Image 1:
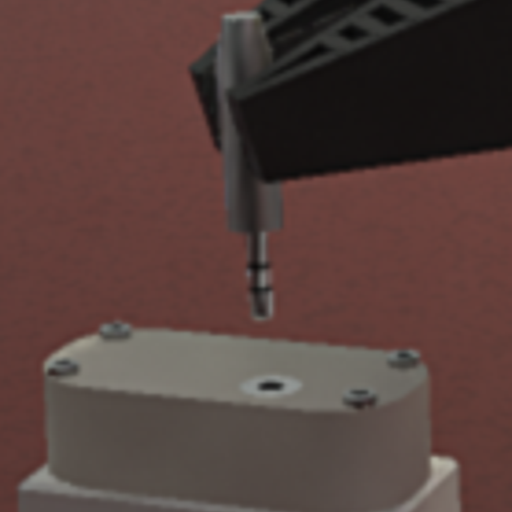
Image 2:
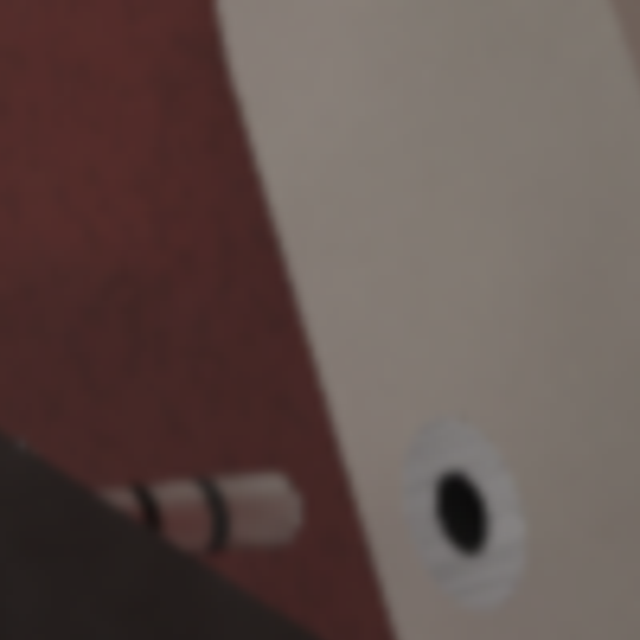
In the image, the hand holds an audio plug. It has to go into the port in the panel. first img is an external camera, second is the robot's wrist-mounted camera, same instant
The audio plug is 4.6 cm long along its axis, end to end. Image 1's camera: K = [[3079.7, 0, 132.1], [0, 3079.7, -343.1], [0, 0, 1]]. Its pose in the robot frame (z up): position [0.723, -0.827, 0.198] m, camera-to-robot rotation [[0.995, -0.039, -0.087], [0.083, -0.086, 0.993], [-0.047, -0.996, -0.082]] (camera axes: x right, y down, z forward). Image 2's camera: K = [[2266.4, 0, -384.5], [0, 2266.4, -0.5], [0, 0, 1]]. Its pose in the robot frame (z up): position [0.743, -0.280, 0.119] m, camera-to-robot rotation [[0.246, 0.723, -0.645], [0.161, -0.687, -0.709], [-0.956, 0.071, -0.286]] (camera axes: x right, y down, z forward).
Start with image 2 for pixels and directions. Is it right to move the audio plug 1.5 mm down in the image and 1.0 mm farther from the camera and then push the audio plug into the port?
No. Swing the audio plug's tail end 2° down in the image, pivoting on its leading end. Then make that move, and push it straight in.
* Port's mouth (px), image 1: x=270, y=386
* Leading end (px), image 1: x=262, y=317
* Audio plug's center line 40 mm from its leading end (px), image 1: x=244, y=57
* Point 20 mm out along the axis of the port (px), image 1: x=265, y=257
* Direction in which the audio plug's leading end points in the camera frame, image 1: [0.07, 1.00, 0.04]
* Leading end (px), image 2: x=286, y=507
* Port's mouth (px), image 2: x=462, y=512
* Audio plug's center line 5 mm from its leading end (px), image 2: x=194, y=516
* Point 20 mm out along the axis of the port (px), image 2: x=100, y=570
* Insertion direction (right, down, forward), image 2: [0.96, -0.07, 0.29]
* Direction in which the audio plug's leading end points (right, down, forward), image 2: [0.95, -0.02, 0.30]
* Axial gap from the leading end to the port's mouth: 10.2 mm
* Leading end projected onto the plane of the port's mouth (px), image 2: x=466, y=479
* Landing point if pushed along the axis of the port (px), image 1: x=265, y=383
